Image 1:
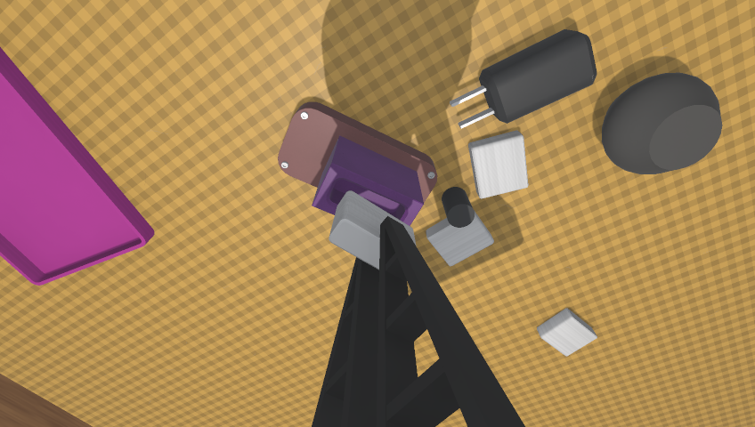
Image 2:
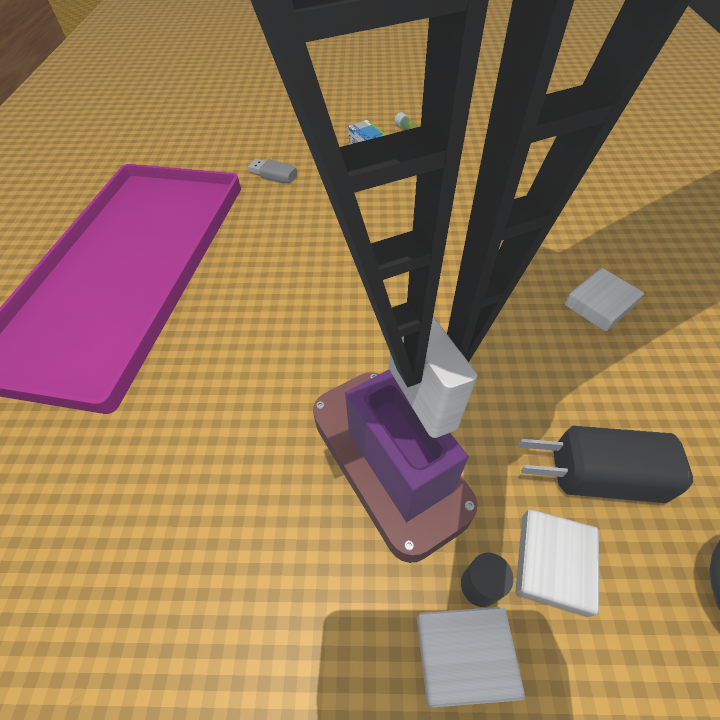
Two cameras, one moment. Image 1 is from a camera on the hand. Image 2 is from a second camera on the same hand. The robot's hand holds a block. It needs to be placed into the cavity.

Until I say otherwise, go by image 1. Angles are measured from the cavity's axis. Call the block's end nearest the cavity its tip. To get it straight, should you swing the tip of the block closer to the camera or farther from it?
closer

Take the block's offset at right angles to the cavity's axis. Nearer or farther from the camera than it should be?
nearer

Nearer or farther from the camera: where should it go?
farther

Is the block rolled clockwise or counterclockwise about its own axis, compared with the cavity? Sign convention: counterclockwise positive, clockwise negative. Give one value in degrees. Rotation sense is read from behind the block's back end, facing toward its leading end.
-8

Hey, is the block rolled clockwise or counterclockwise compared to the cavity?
clockwise
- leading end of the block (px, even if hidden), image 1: (375, 218)
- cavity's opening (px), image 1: (367, 205)
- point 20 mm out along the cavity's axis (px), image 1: (366, 227)
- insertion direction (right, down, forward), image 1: [0.00, -0.50, 0.87]
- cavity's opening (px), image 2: (403, 422)
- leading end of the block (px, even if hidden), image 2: (421, 396)
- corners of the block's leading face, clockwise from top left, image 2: (389, 367), (412, 359), (457, 428), (432, 438)
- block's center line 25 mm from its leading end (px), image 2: (432, 349)
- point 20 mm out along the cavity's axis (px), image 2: (407, 395)
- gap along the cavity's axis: 18.2 mm
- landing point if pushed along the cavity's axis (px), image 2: (417, 420)
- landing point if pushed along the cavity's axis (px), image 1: (376, 199)

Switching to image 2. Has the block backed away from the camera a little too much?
Yes

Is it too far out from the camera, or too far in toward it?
Too far out from the camera, 1.7 mm.

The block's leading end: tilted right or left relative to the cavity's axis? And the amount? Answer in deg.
left, 2°
